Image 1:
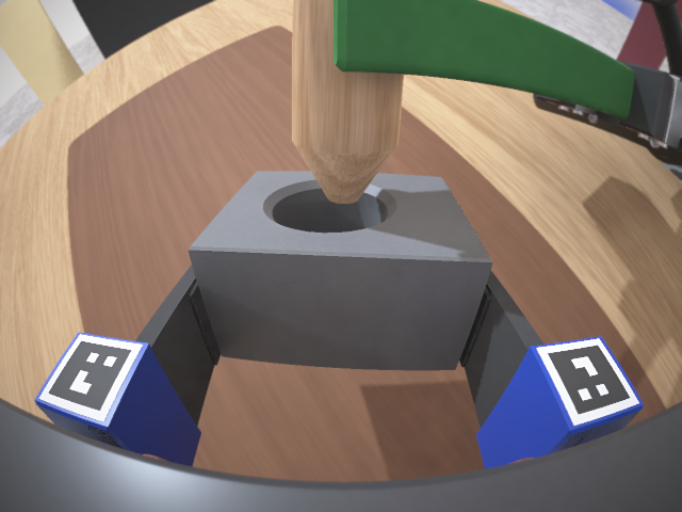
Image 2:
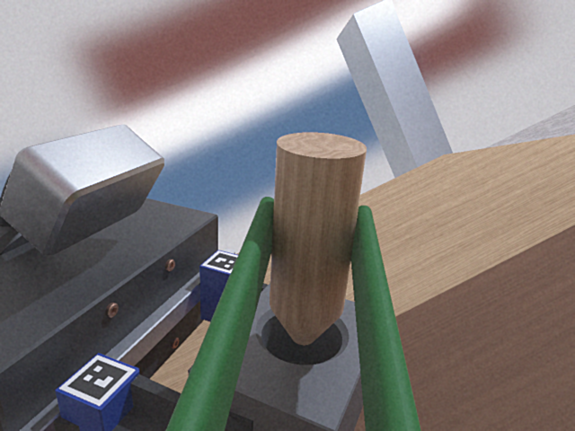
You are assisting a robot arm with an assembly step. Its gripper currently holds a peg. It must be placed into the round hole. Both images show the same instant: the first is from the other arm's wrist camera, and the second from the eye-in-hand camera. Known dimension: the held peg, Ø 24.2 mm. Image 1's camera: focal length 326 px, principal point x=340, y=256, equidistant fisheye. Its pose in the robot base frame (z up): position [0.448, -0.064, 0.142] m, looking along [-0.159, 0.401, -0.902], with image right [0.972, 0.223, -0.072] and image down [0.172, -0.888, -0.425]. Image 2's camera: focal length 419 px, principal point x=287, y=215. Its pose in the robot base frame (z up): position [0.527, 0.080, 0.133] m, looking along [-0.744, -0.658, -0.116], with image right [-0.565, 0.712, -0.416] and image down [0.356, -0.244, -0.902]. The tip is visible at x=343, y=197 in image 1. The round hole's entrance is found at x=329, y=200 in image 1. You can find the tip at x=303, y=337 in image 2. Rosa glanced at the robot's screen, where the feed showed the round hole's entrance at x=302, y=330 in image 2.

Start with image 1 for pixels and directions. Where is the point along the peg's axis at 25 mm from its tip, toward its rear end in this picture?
x=347, y=94

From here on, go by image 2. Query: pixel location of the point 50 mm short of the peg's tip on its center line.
x=316, y=202

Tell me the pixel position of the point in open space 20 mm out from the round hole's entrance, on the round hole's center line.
x=306, y=282

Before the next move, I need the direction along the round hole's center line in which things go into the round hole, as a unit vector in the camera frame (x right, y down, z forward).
[-0.06, 0.91, 0.41]

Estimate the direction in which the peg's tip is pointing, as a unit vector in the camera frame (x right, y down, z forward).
[-0.06, 0.90, 0.43]

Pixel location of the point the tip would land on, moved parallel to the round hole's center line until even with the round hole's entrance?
x=303, y=337

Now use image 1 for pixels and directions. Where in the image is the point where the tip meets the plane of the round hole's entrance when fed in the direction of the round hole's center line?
x=342, y=198

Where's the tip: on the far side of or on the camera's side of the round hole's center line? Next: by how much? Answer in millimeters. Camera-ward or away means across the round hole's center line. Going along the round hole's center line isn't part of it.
far side, 1.4 mm

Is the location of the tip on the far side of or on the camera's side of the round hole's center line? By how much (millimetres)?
far side, 1.4 mm

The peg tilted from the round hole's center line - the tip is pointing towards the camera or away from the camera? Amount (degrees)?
towards, 1 degree

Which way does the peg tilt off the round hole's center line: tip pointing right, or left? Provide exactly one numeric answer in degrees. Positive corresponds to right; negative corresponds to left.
-1

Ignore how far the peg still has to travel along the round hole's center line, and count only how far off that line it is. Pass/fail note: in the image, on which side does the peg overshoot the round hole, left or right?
Right

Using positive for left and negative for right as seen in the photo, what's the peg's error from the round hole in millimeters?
-3.2 mm
